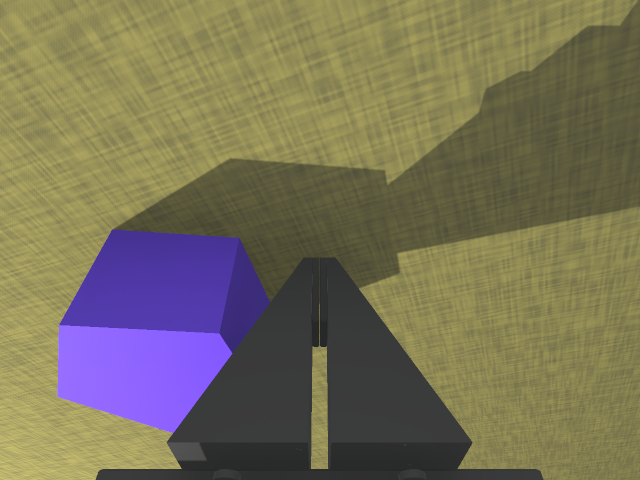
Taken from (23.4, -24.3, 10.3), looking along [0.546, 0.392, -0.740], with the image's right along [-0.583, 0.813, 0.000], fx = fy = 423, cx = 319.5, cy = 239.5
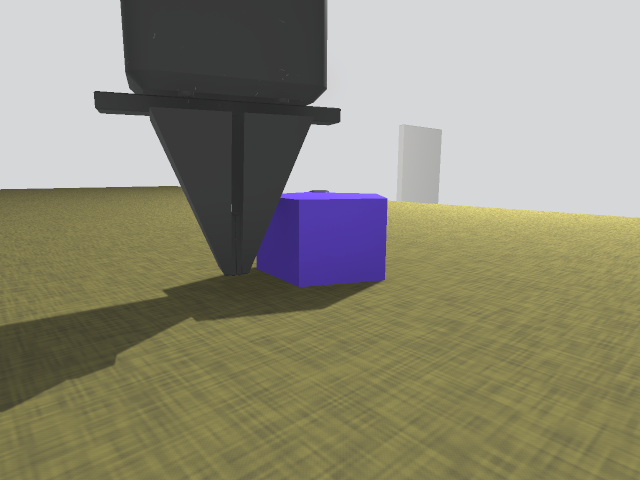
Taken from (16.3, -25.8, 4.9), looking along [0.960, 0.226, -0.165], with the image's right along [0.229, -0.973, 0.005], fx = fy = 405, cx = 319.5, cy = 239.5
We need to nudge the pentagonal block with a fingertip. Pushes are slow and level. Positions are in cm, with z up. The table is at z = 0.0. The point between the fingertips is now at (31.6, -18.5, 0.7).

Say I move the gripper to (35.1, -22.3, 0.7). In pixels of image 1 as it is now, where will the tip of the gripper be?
(165, 283)

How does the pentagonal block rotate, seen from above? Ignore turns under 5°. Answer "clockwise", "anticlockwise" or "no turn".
anticlockwise
